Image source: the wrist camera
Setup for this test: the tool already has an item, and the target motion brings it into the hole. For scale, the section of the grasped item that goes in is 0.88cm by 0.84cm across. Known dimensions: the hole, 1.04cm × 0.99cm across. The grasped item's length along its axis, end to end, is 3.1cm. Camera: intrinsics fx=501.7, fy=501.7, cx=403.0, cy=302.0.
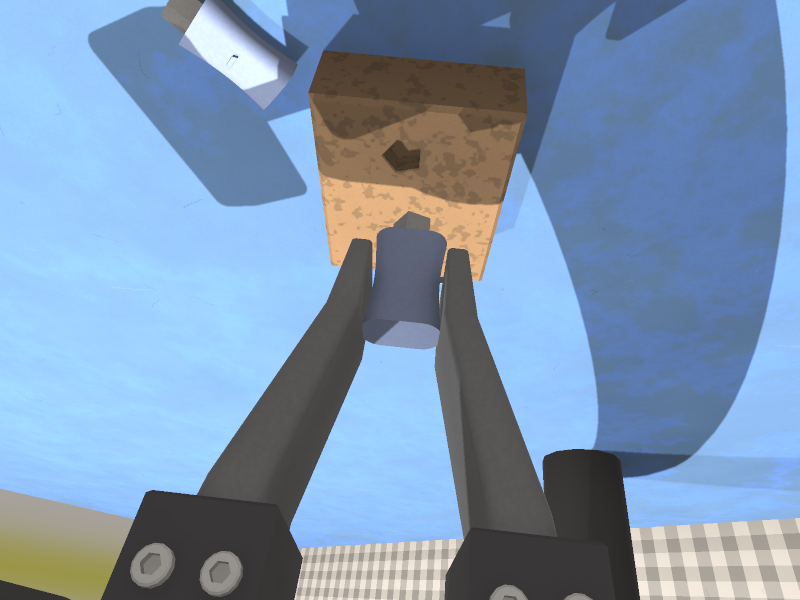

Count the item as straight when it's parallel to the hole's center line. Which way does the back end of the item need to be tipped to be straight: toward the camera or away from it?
The back end needs to be tipped away from the camera.
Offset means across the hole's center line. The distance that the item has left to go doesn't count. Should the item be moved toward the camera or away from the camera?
away from the camera
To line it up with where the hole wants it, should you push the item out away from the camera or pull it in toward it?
Push out
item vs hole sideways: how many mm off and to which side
4.8 mm, right
